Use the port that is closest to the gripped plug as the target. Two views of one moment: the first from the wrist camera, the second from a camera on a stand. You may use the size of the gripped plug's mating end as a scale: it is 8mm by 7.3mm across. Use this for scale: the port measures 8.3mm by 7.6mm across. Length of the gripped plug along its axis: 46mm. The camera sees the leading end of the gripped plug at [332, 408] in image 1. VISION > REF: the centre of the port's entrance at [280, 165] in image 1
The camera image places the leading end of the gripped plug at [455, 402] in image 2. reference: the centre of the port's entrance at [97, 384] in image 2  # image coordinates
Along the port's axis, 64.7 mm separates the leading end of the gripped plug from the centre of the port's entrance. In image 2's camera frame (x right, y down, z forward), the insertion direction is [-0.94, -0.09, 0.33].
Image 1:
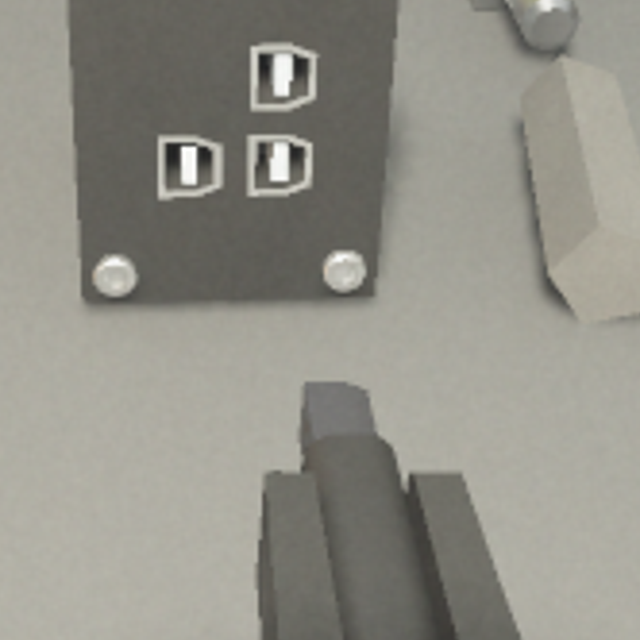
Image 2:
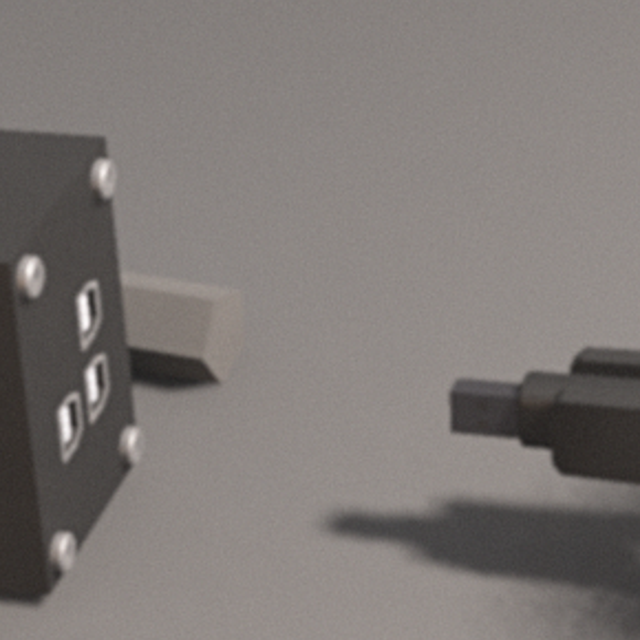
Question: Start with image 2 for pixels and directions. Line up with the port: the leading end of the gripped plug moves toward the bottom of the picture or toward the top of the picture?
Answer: down
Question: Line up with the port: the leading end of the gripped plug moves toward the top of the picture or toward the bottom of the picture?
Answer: down
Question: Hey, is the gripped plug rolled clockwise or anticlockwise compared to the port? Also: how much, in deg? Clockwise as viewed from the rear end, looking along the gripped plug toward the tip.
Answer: clockwise, 2 deg
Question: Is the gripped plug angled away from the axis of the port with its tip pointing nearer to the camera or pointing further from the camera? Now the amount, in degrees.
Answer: 0 deg
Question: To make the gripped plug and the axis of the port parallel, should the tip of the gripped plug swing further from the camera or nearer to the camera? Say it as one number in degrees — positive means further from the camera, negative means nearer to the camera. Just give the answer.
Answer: 0
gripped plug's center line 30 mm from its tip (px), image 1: [369, 594]
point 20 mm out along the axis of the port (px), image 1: [293, 232]
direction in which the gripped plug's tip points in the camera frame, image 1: [-0.03, -0.55, 0.83]
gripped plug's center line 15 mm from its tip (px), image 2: [542, 410]
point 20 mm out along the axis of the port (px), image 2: [205, 394]
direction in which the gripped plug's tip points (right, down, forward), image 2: [-0.94, -0.10, 0.33]
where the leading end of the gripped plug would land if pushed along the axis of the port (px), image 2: [95, 369]
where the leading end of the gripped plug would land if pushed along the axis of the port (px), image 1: [281, 148]
